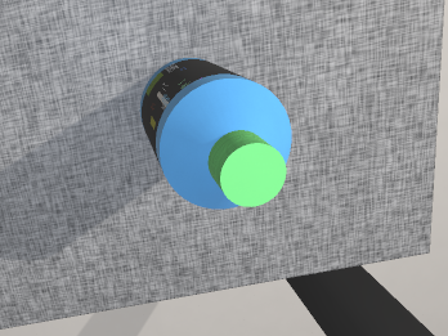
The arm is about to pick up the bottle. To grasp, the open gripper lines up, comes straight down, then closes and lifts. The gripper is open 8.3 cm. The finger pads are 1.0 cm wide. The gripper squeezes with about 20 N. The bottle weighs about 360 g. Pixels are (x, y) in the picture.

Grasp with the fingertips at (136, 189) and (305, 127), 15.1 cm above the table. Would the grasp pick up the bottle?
Yes
